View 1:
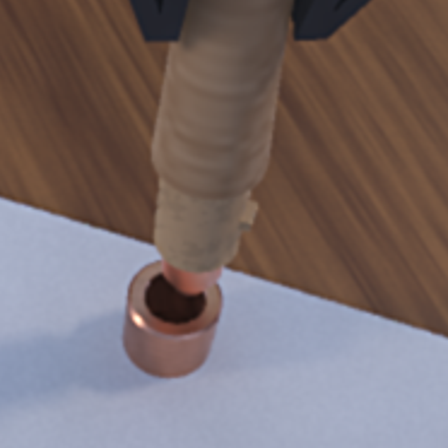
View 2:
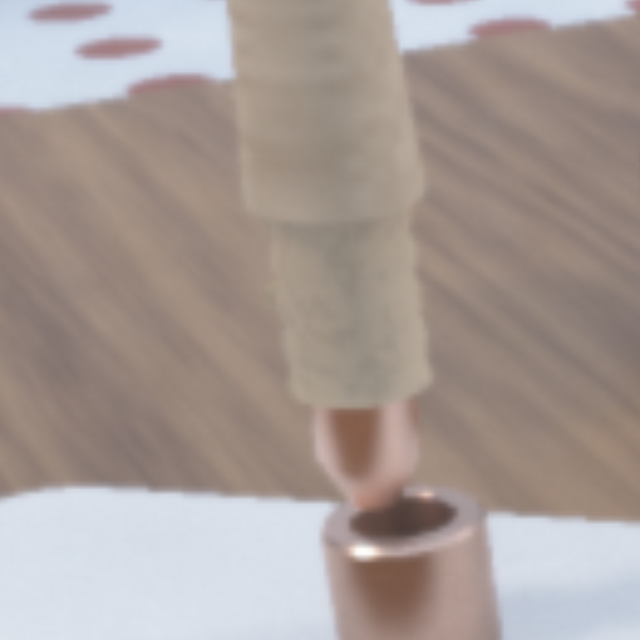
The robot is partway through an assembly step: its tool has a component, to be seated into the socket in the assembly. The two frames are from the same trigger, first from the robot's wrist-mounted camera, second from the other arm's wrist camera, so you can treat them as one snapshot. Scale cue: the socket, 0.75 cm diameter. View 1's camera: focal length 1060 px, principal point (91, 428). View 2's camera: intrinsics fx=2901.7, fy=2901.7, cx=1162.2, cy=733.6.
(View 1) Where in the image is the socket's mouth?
(175, 296)
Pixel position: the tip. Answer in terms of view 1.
(189, 284)
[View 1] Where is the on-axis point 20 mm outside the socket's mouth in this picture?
(195, 193)
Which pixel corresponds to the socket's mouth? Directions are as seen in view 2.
(402, 516)
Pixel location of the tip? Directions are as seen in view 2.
(376, 499)
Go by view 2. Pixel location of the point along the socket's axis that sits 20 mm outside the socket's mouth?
(361, 250)
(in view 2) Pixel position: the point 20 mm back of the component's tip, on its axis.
(340, 233)
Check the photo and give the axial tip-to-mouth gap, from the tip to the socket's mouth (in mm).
1.8
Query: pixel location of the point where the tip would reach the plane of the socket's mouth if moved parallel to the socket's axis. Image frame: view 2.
(380, 522)
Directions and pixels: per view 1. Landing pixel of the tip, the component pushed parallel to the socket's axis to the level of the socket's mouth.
(187, 292)
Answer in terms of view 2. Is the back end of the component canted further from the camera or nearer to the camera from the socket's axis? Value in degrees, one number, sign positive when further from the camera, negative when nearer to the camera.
-2
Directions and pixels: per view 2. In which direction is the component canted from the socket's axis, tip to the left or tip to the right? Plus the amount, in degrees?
1 degree left
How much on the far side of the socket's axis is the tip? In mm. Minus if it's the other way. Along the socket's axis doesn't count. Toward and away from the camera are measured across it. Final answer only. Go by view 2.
-0.4
